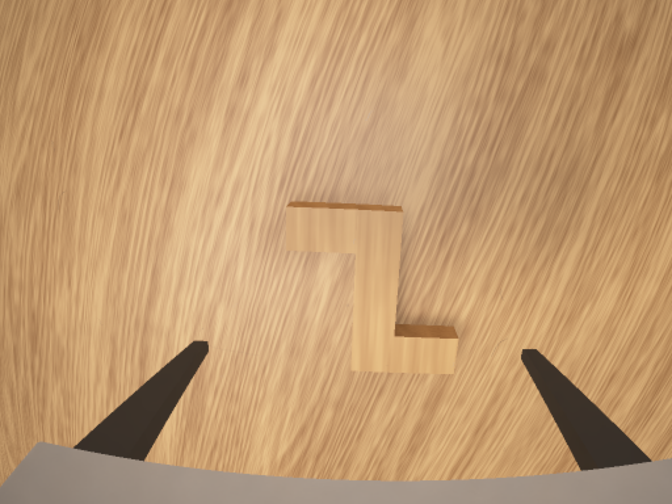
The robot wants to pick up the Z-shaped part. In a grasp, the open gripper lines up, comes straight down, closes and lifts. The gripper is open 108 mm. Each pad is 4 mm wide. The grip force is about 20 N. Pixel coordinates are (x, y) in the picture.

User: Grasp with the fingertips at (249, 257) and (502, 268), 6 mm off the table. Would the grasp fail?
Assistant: No.
